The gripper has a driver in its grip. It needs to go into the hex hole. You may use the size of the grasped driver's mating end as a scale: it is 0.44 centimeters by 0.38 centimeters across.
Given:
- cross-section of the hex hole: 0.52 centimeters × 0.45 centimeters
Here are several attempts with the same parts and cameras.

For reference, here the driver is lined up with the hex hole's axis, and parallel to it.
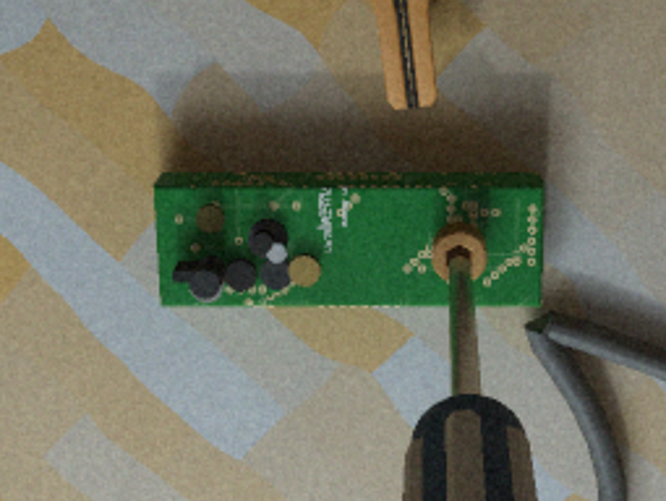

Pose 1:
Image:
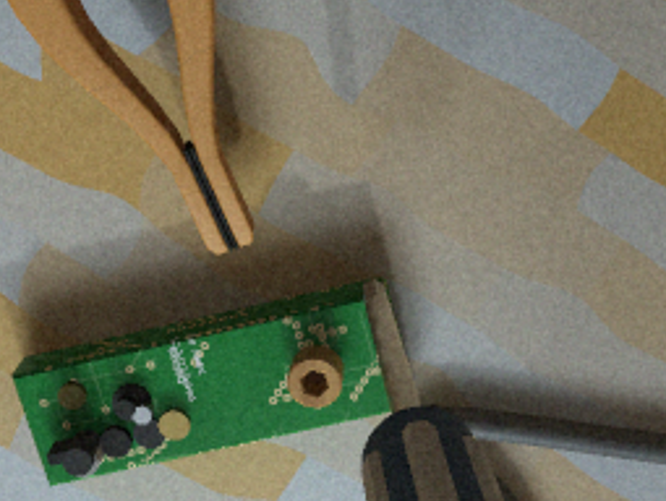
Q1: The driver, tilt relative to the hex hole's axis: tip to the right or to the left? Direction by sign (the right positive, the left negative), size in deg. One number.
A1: -7
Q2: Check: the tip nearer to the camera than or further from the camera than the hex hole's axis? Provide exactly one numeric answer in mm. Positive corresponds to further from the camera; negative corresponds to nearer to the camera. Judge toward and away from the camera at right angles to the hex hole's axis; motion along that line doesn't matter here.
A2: -20.1
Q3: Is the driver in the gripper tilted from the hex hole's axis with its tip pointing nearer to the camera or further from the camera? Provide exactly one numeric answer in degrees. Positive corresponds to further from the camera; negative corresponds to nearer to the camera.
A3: +3
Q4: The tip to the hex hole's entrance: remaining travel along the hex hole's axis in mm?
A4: 0.4 mm

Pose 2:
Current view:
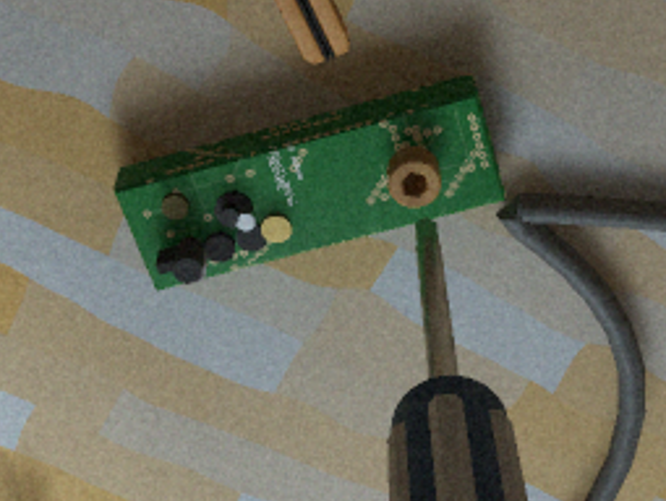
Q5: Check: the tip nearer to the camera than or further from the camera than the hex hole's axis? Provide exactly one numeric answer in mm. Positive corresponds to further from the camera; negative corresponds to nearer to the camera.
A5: -0.6
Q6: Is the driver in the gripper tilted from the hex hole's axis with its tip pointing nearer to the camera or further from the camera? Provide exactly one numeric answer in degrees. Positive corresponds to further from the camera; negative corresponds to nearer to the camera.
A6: +9
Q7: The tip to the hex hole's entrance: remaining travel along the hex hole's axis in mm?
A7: 18.6 mm

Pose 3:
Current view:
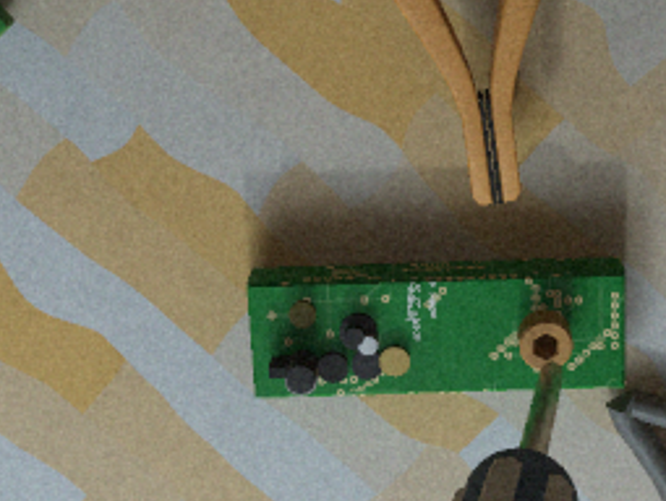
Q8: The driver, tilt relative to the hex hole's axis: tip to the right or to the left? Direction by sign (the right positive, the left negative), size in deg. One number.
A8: +6
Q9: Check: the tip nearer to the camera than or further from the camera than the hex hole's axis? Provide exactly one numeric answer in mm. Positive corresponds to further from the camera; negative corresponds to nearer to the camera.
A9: +1.1
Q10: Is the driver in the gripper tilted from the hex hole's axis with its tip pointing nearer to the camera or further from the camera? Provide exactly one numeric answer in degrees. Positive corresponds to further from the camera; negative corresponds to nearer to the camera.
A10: +10
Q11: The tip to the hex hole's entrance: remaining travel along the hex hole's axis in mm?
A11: 10.1 mm
